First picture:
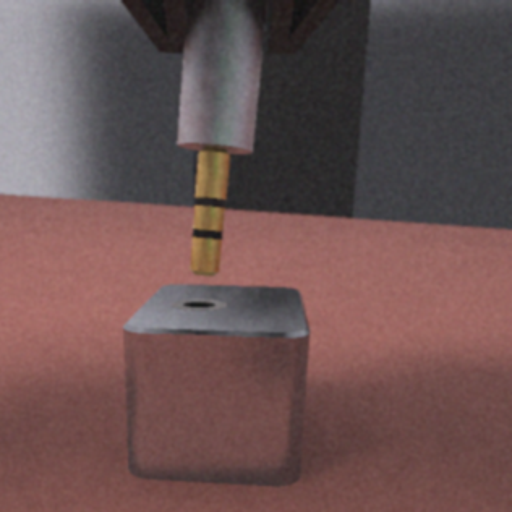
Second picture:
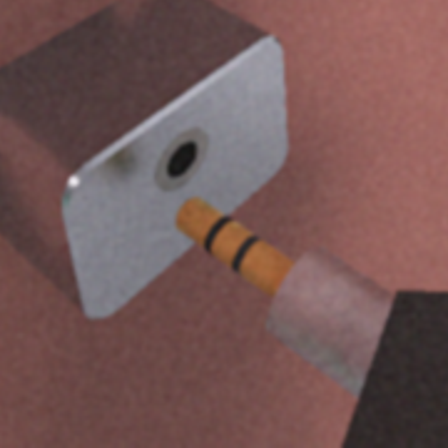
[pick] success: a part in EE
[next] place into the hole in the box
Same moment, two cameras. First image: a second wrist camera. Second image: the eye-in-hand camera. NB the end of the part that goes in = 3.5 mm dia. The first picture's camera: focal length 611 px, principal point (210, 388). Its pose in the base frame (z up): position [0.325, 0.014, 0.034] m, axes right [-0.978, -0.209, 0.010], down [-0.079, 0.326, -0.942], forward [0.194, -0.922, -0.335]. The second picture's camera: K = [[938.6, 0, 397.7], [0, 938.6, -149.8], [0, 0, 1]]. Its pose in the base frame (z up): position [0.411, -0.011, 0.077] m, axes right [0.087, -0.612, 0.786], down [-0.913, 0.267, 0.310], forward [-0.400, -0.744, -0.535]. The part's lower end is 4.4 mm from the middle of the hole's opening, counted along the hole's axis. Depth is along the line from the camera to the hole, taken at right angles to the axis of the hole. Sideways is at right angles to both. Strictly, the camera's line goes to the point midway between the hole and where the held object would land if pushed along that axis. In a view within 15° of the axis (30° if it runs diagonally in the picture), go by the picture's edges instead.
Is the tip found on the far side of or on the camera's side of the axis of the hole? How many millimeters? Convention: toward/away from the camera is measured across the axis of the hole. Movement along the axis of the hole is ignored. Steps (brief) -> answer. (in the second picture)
The second picture: tip at (184, 210), hole at (182, 159)
The first picture: tip at (204, 274), hole at (199, 305)
Let g be the gap along the axis, d the offset away from the second picture's camera, and s the offset downward in the second picture
s ≈ 3.6 mm
In the second picture it looks 3.1 mm out along the axis: 0.82 g + 0.57 d - 0.01 s = 3.1
In the first picture it looks 0.6 mm across the axis (right is positive): 0.93 d + 0.36 s = 0.6
Solving: g = 4.3 mm, d = -0.7 mm
Answer: 0.7 mm to the camera's side
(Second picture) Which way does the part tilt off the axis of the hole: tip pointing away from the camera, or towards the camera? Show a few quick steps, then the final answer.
Tip at (184, 210)
20 mm back along its center line: (350, 327)
If it were straight, that would be at (339, 330)
The difference has a component of 8.9 px away from the camera
At about 4.44 px/mm, that's 8.9 / 4.44 = 2.0 mm
Its tail end leans asin(2.0 / 20) = 6° that way, so its tip points towards the camera
Answer: Towards
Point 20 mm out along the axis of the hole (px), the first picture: (199, 133)
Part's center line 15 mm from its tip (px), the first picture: (215, 138)
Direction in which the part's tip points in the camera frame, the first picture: [-0.09, 0.96, 0.27]
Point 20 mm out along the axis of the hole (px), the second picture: (329, 266)
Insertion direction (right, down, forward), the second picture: [-0.79, -0.31, 0.53]
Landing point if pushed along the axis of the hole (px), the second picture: (155, 187)
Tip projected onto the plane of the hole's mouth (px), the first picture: (203, 311)
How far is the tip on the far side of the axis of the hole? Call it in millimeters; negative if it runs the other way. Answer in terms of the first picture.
-3.7
